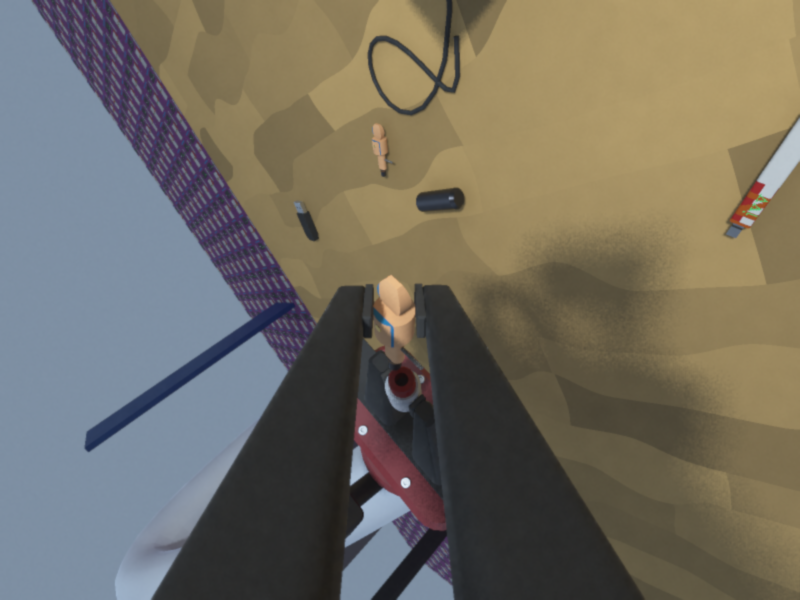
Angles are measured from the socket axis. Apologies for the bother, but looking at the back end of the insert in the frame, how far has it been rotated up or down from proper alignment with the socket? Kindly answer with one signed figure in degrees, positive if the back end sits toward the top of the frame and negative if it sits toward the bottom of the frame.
+13°

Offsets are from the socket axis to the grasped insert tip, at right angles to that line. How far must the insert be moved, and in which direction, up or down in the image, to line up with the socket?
3.8 mm down

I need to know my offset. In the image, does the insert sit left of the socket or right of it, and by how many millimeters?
Left of it, 1.8 mm

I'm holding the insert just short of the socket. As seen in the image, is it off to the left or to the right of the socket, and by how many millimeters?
To the left, 1.8 mm

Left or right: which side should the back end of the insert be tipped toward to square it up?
Left

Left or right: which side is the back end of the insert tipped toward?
Right
